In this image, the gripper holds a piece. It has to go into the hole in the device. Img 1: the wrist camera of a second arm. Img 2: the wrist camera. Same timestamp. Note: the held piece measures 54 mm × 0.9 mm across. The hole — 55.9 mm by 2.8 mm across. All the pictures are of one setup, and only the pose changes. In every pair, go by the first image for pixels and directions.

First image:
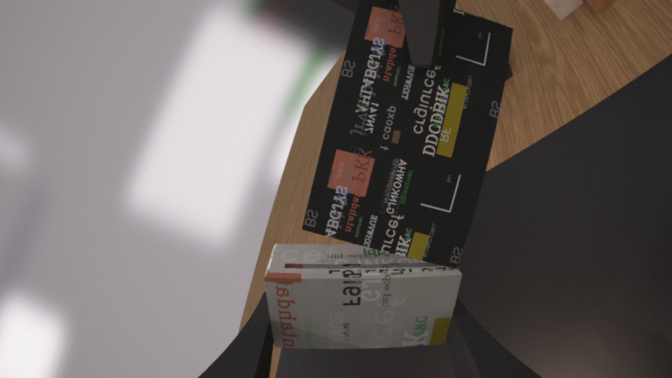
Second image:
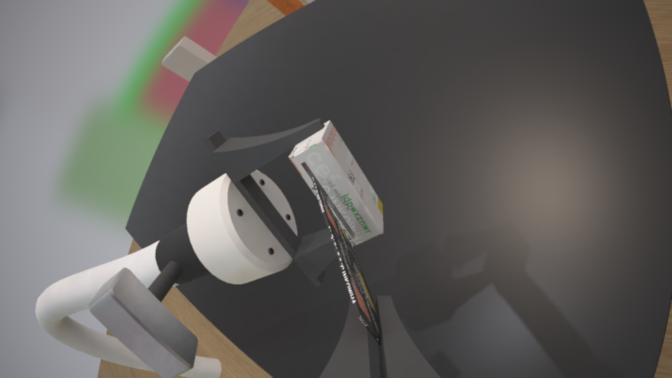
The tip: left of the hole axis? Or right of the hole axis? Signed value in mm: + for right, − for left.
4.2

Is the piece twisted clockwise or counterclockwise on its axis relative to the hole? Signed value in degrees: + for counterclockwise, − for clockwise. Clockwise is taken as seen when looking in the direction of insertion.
-8.0

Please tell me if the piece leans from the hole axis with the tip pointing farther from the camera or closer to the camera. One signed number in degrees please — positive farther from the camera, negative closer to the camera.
-15.4

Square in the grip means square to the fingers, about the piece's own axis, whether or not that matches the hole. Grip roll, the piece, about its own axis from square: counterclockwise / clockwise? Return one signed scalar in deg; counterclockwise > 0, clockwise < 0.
22.4

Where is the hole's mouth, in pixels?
(367, 266)

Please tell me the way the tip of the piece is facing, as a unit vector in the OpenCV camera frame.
[-0.24, 0.96, 0.12]

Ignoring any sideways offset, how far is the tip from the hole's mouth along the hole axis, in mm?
6.2 mm

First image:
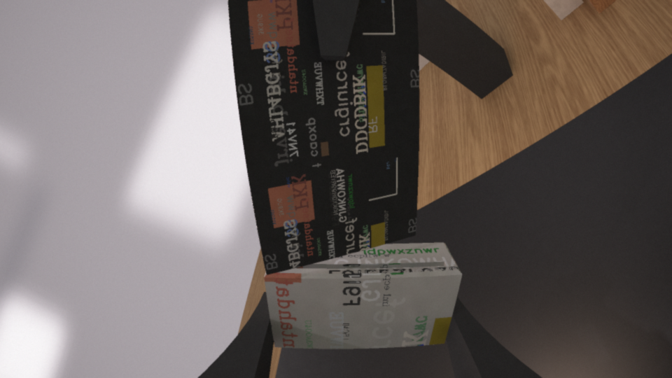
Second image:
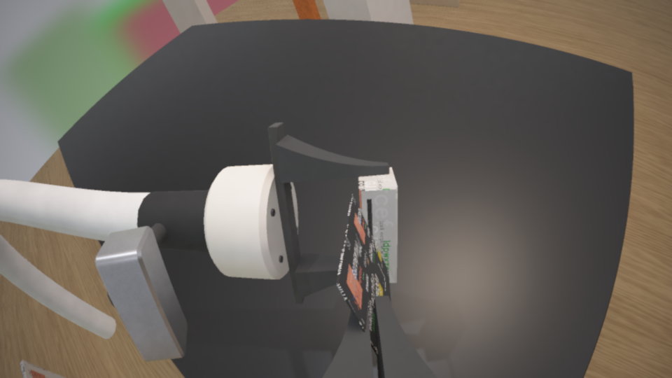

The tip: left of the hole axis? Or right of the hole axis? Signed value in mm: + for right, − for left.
-7.2

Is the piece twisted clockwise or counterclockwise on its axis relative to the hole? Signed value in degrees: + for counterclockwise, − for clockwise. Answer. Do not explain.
20.8

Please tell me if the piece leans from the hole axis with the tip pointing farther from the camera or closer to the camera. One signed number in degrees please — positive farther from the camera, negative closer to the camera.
2.2

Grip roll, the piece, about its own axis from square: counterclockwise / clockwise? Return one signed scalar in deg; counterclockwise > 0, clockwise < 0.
24.1

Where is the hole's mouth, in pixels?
(367, 266)

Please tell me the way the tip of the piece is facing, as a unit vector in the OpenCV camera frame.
[0.06, 0.92, 0.39]

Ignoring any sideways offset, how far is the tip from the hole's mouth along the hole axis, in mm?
4.5 mm

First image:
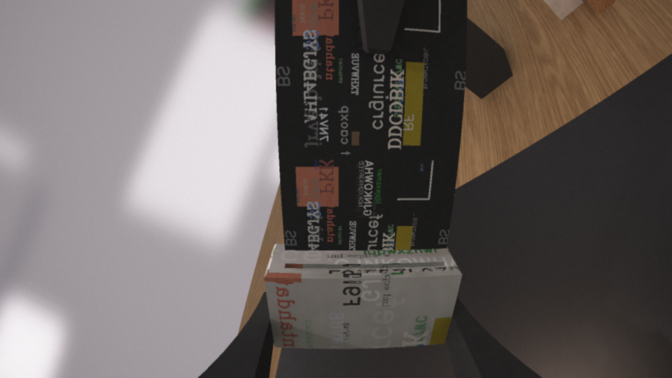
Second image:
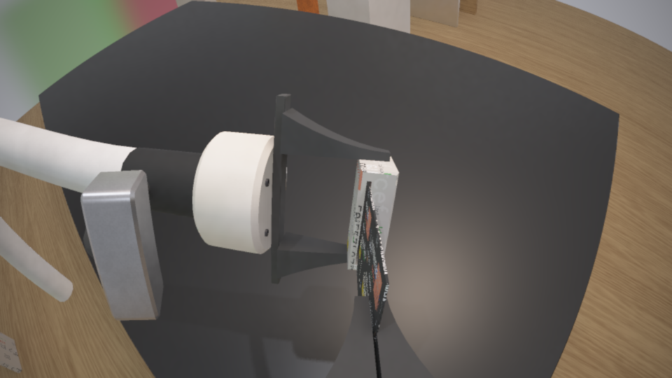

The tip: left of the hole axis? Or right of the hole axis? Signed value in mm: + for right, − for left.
-0.2

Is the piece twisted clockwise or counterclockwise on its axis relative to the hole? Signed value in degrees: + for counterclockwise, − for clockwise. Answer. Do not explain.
0.0

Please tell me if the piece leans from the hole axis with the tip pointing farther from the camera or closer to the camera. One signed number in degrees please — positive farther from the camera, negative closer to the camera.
0.0

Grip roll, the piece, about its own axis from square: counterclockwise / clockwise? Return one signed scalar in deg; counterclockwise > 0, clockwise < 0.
-6.3

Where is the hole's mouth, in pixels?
(367, 266)

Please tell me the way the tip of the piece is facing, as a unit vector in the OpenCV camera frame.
[0.00, 0.93, 0.36]

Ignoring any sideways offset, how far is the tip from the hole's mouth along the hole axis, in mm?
6.6 mm
